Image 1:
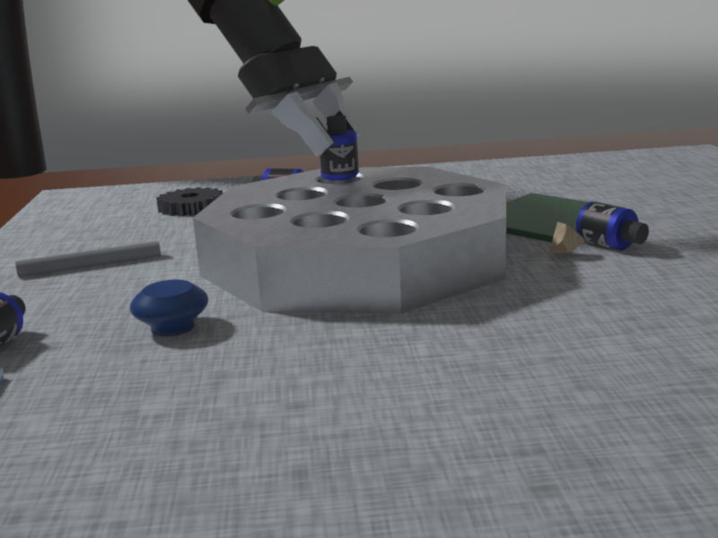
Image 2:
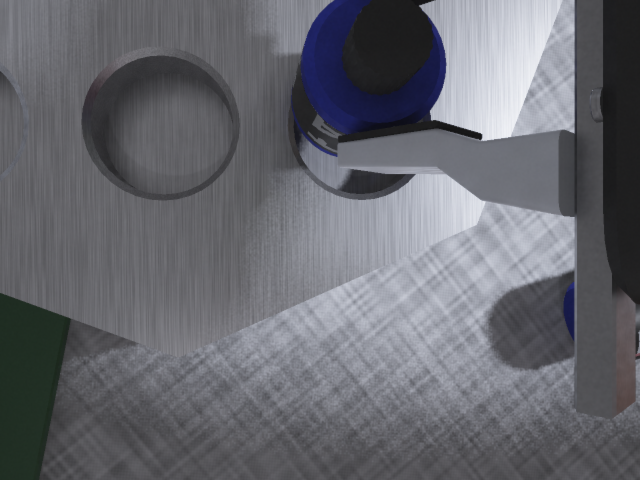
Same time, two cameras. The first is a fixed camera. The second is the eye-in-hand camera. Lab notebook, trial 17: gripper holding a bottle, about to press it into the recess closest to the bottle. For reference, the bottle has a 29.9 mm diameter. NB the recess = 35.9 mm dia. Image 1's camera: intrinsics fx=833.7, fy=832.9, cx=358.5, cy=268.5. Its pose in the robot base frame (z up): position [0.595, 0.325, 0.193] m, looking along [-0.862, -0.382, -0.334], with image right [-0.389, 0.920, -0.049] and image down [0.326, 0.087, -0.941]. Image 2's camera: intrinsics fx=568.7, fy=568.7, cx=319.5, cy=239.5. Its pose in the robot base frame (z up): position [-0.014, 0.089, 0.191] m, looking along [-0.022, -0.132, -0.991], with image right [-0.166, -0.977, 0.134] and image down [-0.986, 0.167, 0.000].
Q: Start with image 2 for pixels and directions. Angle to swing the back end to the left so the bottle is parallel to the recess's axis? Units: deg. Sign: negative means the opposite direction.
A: 0
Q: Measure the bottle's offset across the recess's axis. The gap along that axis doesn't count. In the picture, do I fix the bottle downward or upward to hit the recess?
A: Fix it downward in the picture.
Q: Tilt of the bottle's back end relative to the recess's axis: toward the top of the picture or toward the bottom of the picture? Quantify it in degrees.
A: 1 degree up
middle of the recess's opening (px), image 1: (339, 178)
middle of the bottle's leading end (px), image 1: (340, 176)
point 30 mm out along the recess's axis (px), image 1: (337, 140)
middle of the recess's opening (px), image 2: (361, 126)
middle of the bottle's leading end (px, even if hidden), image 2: (347, 102)
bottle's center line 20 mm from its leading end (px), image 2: (363, 80)
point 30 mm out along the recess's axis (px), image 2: (389, 98)
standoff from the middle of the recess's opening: 2.9 mm
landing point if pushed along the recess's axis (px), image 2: (345, 105)
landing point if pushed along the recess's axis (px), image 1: (340, 180)
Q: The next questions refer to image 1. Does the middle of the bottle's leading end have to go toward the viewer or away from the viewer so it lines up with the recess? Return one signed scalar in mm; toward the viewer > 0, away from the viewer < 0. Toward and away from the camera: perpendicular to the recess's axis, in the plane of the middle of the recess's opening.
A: -6.9
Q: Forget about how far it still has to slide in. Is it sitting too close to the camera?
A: Yes
